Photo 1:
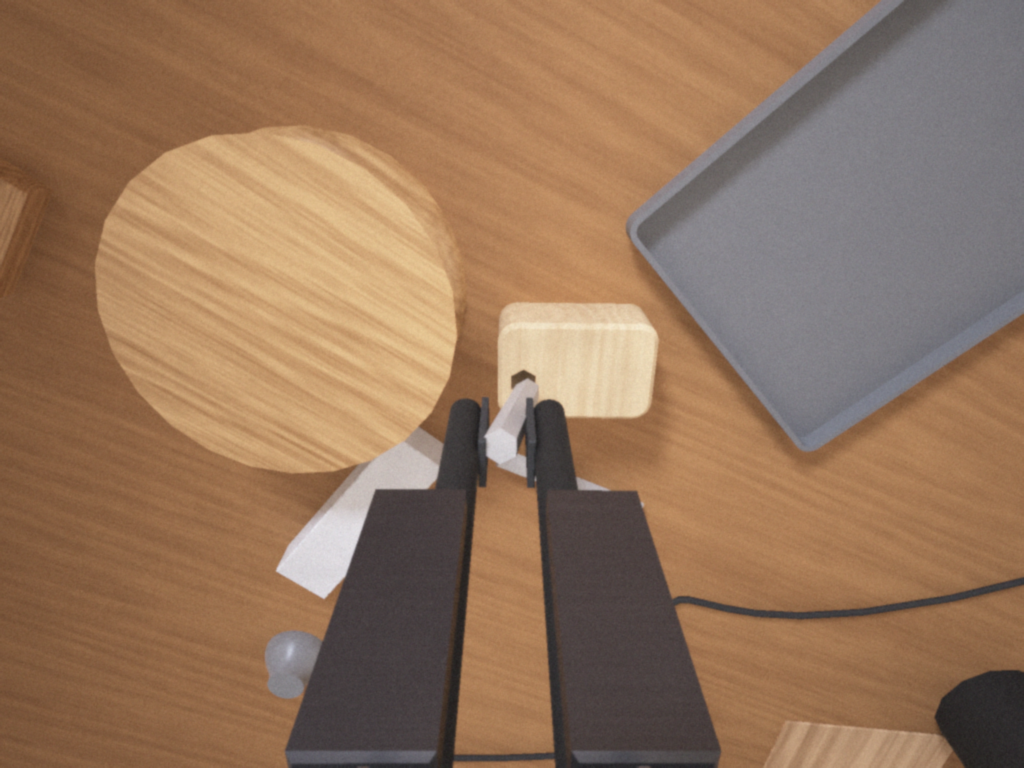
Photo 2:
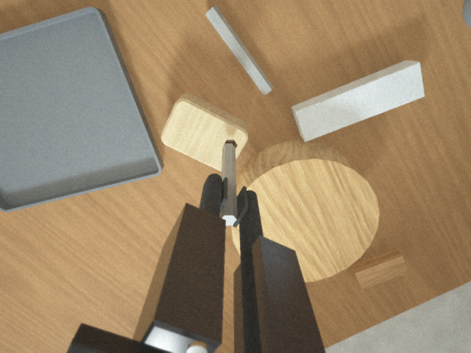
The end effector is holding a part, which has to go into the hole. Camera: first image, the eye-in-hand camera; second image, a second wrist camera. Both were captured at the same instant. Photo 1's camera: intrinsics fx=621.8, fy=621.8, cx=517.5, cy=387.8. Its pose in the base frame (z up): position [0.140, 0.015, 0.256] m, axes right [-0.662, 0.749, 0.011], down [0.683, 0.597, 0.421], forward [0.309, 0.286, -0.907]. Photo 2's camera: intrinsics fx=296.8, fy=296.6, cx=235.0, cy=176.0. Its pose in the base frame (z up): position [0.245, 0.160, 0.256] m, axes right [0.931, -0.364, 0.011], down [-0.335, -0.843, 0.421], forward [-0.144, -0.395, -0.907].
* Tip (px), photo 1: [527, 391]
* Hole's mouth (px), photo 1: [523, 382]
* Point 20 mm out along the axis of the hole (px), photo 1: [524, 404]
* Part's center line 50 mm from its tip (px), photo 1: [511, 423]
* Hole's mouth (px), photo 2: [230, 145]
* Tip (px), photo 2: [228, 148]
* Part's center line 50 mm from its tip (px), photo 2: [228, 191]
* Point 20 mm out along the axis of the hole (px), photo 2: [230, 154]
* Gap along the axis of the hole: 8.3 mm
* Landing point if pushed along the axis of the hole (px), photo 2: [228, 144]
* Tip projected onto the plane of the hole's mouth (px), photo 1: [527, 382]
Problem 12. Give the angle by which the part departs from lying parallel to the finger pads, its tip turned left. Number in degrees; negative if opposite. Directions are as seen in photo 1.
-7.4
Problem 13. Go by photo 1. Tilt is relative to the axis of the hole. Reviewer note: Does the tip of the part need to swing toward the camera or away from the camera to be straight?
The tip needs to swing 13.8° toward the camera.
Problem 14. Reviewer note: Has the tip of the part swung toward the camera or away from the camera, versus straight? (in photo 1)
The tip has swung 13.8° away from the camera.
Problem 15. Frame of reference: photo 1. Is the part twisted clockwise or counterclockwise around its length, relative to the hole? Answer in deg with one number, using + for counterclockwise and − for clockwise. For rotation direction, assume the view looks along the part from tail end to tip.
0.0
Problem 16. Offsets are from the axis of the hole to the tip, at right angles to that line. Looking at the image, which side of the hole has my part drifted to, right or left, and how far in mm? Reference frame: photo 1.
Right, 1.4 mm
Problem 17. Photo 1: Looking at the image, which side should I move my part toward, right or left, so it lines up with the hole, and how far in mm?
Left, 1.4 mm
